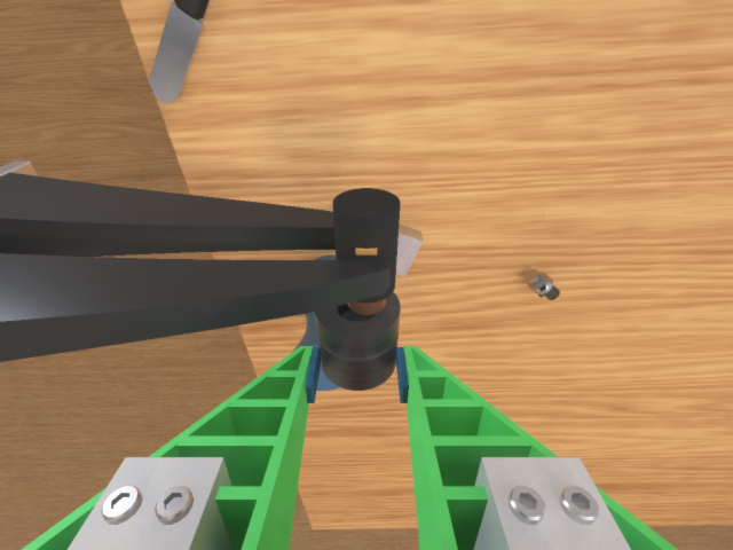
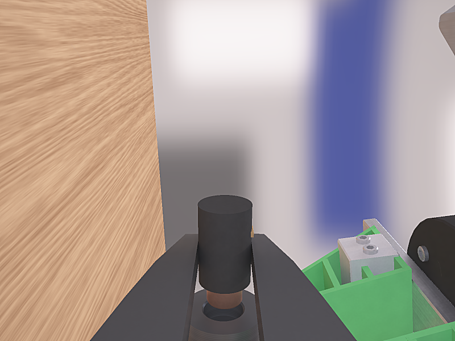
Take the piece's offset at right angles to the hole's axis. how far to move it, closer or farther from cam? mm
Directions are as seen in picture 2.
closer, 2.4 mm

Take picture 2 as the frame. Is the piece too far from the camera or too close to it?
Too far from the camera, by 2.4 mm.

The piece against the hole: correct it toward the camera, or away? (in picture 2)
toward the camera
